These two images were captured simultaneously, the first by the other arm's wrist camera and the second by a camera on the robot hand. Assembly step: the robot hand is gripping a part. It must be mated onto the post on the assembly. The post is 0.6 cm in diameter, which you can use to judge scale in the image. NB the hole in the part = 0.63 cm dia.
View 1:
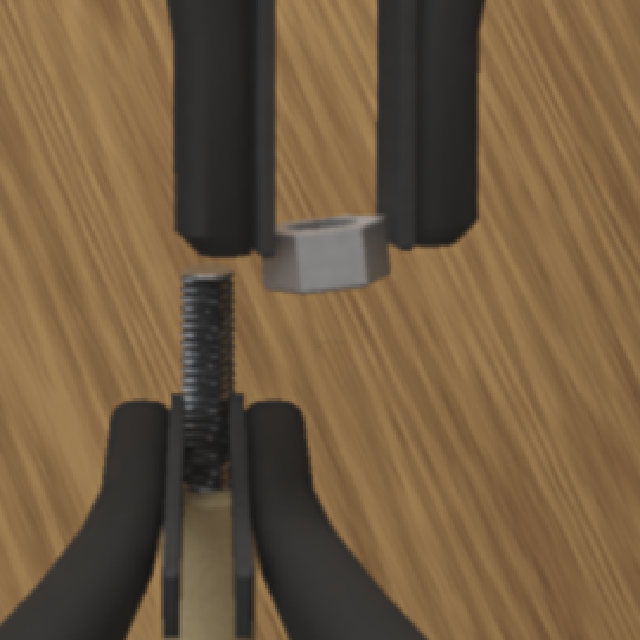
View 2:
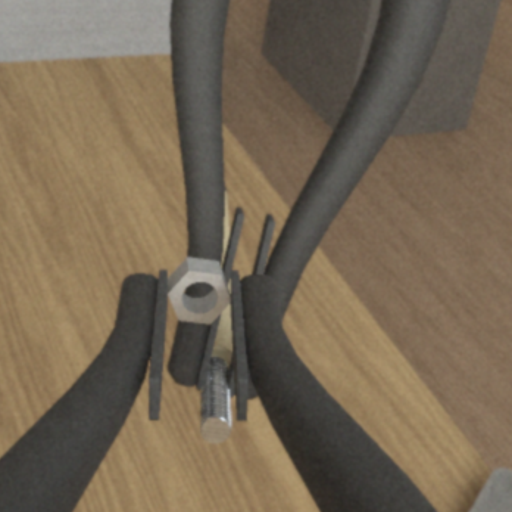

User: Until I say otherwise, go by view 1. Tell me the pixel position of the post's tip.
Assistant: [207, 270]
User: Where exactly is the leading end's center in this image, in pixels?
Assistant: [328, 283]
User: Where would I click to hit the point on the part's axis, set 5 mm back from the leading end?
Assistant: [321, 225]
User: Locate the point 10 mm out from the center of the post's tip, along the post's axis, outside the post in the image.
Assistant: [206, 175]
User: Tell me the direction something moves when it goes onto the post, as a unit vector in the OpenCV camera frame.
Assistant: [0.01, 1.00, 0.09]
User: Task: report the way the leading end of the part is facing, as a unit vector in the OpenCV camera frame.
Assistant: [0.11, 0.99, 0.02]
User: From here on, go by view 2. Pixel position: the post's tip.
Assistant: [215, 430]
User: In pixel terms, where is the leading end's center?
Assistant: [197, 282]
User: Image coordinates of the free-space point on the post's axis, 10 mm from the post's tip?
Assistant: [215, 462]
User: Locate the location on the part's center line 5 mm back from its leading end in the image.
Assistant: [199, 297]
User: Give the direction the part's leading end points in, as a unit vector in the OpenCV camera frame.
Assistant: [-0.07, -0.33, 0.94]
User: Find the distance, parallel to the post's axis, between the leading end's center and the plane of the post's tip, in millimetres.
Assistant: 5 mm
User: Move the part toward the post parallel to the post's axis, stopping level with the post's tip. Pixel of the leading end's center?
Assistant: [197, 269]
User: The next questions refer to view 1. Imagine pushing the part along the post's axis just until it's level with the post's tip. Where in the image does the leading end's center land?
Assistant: [328, 345]
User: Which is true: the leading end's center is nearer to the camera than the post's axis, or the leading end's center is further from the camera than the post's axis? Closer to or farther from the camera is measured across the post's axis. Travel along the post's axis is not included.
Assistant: nearer
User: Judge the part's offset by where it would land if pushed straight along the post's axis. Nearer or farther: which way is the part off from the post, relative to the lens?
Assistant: Nearer
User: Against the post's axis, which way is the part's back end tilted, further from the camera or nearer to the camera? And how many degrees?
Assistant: further, 4°
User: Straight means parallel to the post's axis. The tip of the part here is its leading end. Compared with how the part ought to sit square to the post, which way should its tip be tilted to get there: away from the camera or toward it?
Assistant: Away from the camera
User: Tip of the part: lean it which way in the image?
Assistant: Left
